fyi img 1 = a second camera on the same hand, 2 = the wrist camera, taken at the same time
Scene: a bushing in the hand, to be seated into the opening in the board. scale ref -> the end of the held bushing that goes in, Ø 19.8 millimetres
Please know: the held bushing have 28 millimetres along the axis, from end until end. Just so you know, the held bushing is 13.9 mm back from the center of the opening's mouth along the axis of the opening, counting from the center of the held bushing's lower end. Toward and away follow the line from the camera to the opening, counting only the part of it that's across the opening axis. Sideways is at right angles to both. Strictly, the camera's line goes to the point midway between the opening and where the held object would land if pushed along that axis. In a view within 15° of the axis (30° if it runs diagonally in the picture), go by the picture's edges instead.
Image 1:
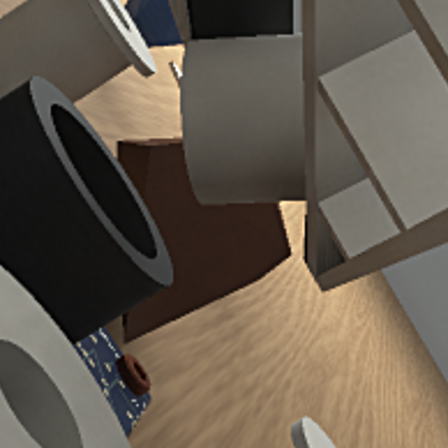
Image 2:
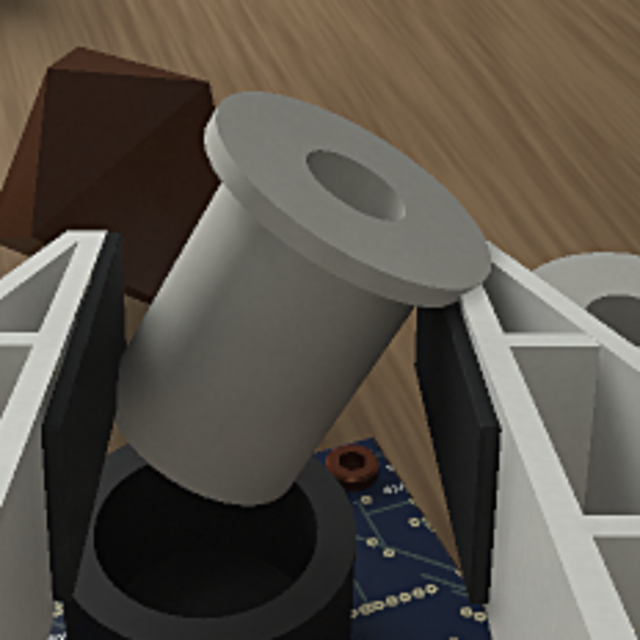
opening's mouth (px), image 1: [105, 182]
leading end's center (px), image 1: [198, 123]
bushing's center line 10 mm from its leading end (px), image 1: [277, 120]
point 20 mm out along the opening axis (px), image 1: [239, 96]
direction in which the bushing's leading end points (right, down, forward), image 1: [-0.99, 0.02, 0.10]
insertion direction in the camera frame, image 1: [-0.85, 0.50, 0.15]
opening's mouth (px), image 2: [205, 528]
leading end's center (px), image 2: [202, 426]
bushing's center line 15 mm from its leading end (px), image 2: [279, 305]
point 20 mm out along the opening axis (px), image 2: [199, 376]
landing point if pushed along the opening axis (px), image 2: [206, 529]
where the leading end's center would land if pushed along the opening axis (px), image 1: [106, 183]

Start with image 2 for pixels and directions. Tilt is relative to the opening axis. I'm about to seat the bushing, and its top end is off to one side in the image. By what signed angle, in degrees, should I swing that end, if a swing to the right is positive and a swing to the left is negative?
-29°

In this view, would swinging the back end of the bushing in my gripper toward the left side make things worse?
No

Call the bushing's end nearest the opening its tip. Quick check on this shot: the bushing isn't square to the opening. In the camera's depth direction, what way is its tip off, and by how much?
Toward the camera, 4°

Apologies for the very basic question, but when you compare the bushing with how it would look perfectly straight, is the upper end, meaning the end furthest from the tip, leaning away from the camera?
Yes

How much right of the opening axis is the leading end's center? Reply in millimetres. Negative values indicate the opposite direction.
0.1

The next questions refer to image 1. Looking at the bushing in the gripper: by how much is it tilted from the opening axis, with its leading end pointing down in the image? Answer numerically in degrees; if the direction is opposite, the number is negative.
-28

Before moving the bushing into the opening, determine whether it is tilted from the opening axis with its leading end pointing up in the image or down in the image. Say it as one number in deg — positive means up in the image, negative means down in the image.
28
